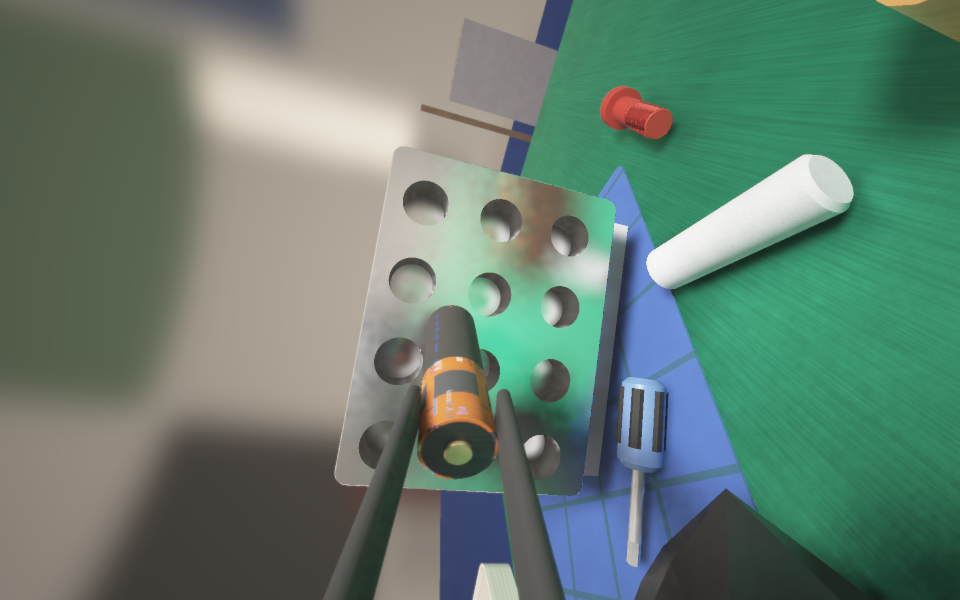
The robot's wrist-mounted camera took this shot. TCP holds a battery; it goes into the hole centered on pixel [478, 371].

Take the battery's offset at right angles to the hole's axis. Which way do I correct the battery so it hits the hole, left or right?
right
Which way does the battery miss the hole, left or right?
left
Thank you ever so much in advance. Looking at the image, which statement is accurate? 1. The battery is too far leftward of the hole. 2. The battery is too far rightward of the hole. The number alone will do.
1
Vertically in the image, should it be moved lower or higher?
Lower
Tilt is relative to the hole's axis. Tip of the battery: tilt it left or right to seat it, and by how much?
Left by 5°
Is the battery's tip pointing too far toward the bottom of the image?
No
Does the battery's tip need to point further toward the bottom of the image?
Yes
